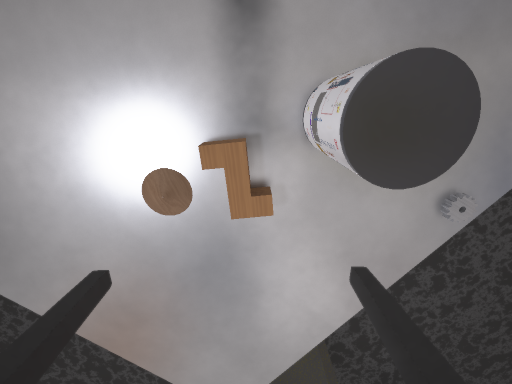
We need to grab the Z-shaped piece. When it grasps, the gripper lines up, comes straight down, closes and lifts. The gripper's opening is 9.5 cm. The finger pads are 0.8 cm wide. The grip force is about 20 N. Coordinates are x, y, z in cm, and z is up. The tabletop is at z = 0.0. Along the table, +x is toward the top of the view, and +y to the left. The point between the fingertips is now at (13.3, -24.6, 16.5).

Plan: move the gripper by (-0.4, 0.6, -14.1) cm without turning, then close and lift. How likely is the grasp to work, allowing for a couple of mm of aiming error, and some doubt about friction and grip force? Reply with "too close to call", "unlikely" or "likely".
too close to call

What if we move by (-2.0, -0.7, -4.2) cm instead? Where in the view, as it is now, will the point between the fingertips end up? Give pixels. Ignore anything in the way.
(250, 256)

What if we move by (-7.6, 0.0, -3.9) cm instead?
(239, 333)
